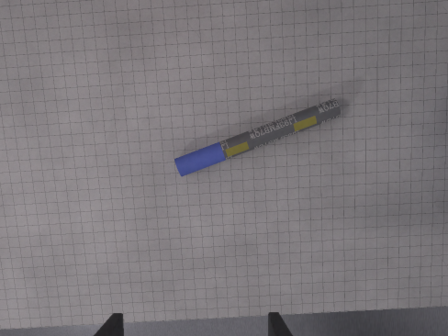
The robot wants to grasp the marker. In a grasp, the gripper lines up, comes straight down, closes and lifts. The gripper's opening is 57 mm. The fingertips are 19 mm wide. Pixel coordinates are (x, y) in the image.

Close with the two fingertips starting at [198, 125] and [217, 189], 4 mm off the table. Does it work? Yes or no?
Yes
